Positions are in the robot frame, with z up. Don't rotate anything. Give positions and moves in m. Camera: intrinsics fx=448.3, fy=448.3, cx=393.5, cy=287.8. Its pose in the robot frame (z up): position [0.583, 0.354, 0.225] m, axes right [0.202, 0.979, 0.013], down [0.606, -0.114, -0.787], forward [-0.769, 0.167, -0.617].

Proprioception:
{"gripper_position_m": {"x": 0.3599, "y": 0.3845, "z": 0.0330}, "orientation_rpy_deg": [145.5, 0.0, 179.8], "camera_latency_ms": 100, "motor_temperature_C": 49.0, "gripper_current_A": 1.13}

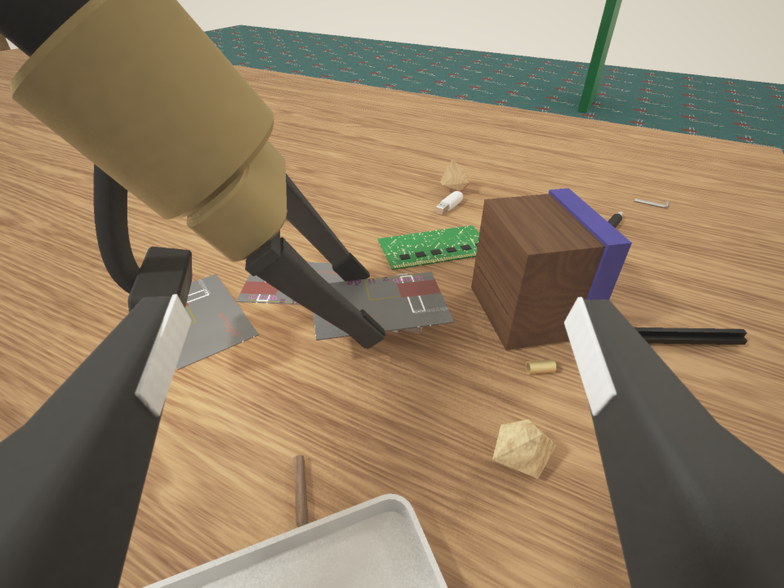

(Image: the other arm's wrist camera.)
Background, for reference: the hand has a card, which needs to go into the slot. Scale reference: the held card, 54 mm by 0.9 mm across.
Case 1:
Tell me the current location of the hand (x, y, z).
{"x": 0.3599, "y": 0.3845, "z": 0.0330}
